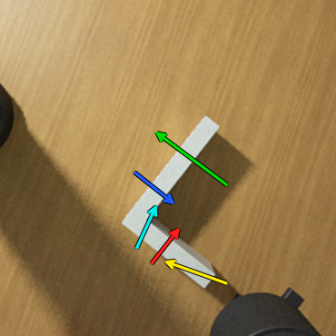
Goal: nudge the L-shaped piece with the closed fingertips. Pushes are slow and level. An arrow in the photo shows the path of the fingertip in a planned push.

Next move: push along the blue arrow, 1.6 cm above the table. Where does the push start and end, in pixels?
From (135, 172) to (172, 202)

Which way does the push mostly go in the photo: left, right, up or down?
right

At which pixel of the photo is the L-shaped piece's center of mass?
(172, 203)

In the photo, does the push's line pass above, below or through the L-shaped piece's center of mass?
Through it

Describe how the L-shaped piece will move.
It slides along with almost no turn.
